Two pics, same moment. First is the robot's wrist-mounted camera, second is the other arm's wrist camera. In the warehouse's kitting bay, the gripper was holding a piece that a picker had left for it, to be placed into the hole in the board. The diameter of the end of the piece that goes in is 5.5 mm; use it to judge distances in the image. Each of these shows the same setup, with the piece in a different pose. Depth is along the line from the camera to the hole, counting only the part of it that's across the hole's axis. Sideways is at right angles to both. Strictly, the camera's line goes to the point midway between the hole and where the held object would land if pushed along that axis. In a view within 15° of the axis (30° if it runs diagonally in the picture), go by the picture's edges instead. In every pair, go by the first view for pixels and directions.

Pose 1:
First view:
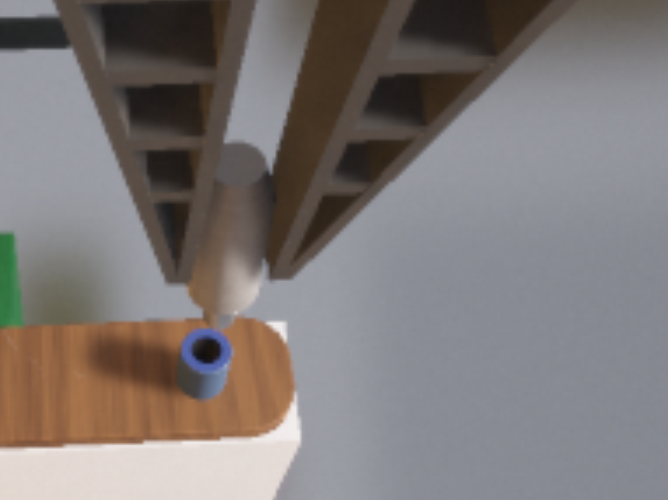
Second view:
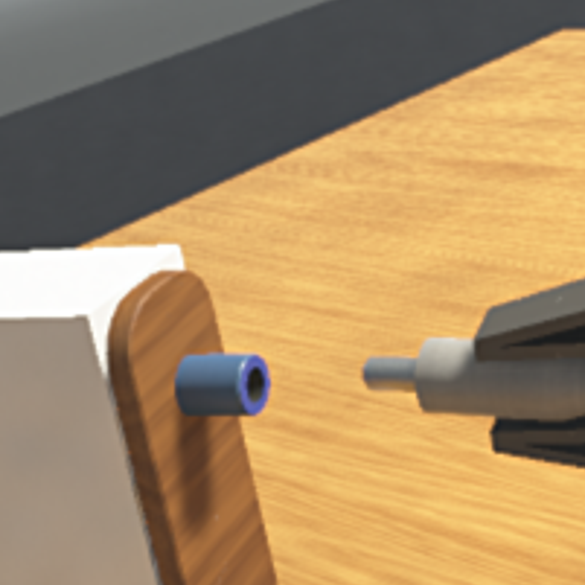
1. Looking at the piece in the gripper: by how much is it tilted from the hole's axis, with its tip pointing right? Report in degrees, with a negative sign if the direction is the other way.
3
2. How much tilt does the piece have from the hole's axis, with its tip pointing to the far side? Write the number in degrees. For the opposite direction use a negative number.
-1
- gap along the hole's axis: 18 mm

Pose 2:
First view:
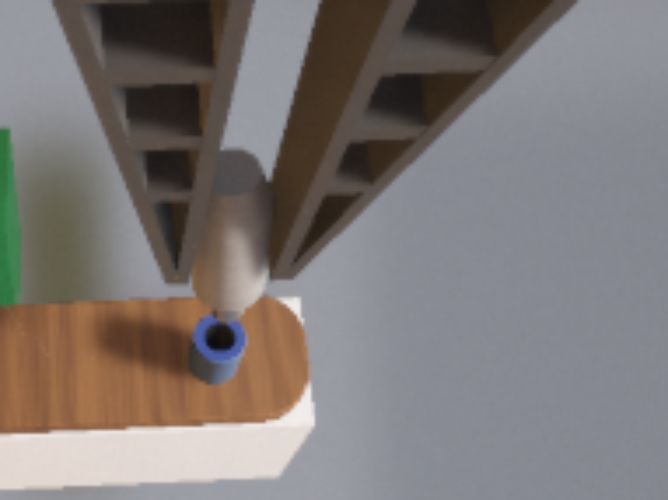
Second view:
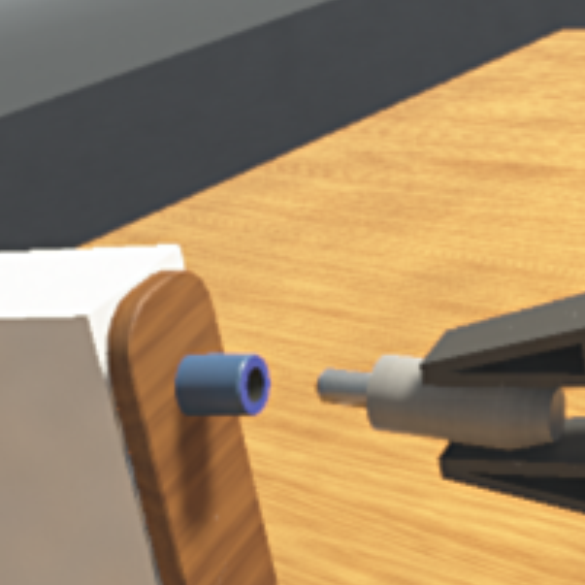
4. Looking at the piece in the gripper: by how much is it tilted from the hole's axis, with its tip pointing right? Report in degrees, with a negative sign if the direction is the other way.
7
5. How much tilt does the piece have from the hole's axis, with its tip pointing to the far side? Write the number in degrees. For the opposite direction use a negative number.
-2
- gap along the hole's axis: 12 mm

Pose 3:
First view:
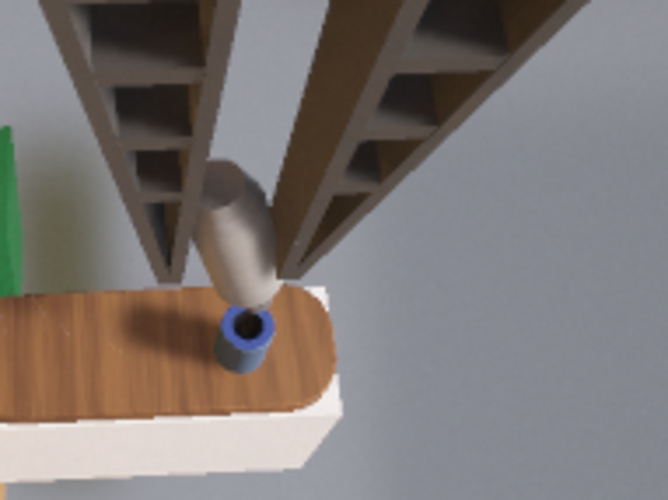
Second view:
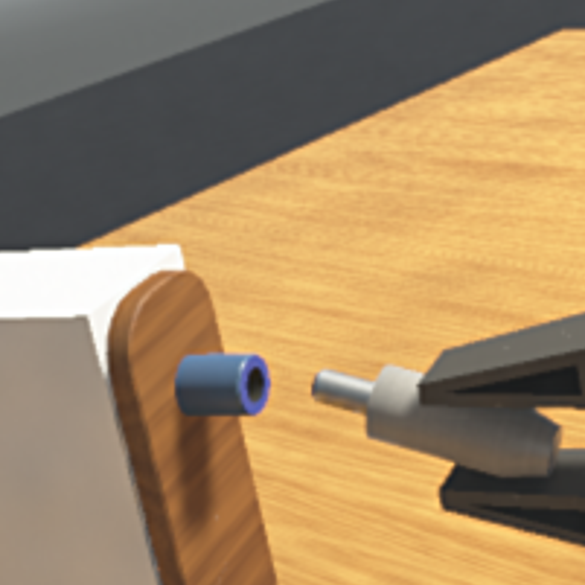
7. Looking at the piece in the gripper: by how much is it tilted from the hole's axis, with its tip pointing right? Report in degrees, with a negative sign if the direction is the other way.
15
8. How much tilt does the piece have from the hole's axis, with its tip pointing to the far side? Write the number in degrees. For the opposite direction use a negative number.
7
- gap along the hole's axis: 11 mm

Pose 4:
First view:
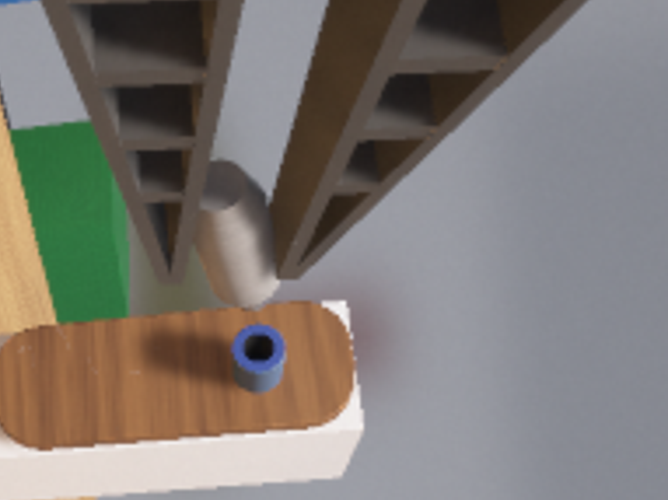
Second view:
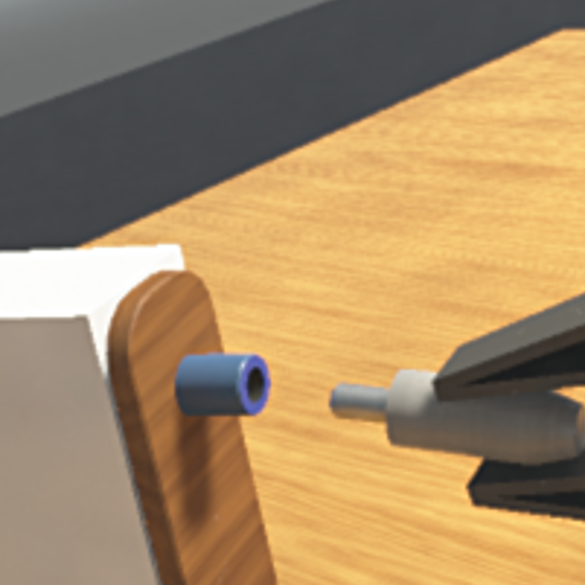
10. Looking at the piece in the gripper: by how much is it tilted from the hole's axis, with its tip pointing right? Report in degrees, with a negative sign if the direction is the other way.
8
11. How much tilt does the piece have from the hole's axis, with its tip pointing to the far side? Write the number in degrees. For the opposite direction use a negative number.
2
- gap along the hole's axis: 16 mm

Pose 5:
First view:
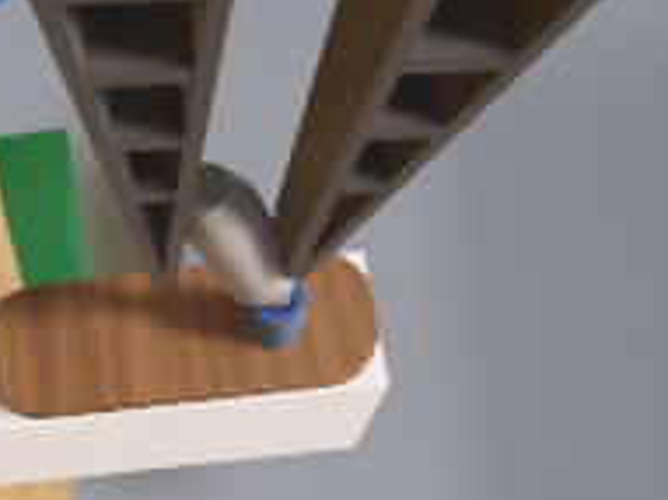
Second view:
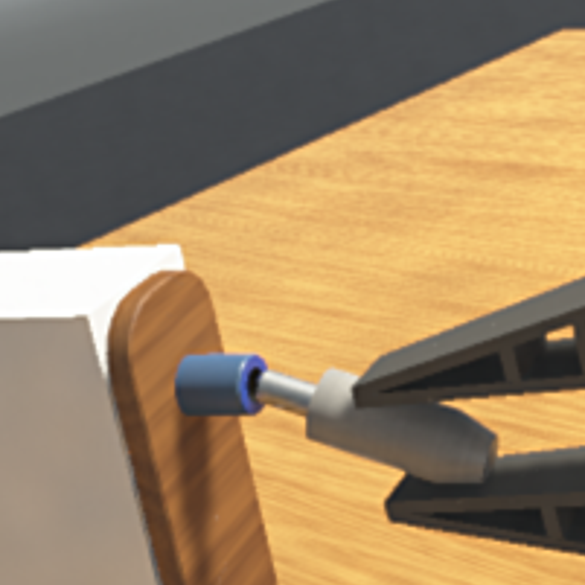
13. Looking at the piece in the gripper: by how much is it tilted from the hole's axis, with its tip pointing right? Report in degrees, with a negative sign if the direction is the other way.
18
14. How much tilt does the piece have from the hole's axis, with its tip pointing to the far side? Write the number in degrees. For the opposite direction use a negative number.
5
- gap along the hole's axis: 1 mm
